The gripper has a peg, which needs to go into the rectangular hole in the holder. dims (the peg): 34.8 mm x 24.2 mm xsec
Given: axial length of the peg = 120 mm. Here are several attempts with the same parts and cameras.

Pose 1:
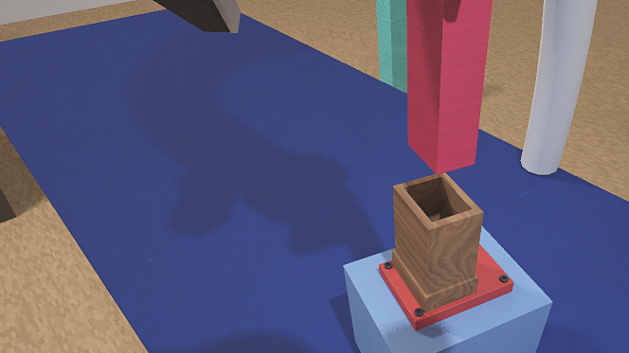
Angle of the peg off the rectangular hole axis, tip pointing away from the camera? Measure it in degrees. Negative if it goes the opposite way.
0
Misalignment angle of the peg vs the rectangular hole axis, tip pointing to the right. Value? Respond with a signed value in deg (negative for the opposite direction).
0
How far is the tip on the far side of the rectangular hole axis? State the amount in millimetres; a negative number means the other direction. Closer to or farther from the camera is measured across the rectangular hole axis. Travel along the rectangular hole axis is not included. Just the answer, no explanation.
1
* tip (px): (440, 155)
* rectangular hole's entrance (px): (436, 198)

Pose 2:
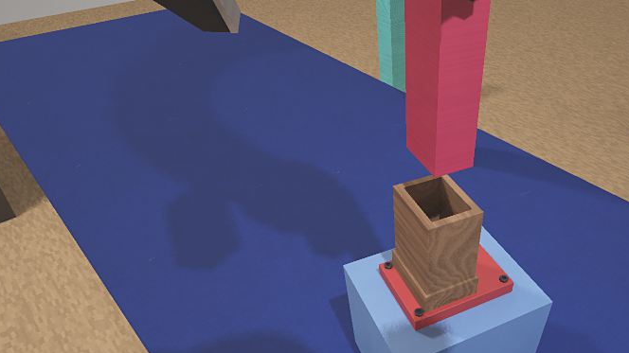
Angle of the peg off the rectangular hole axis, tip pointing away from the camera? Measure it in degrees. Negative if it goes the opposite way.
0
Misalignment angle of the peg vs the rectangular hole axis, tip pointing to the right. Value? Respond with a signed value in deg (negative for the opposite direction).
0
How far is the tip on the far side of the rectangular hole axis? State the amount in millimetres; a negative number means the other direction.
0
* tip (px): (438, 158)
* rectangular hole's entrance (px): (436, 198)

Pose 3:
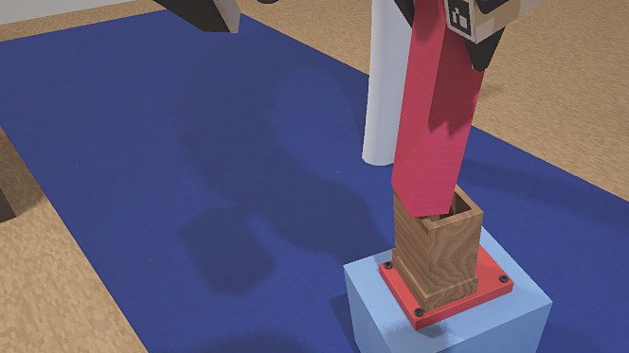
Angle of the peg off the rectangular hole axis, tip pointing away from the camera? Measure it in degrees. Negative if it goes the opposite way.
-2
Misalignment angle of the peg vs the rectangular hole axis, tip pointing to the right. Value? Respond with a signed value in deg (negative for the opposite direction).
-9
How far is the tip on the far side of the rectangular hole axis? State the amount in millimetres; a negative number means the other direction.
-6
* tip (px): (418, 199)
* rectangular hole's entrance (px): (436, 198)
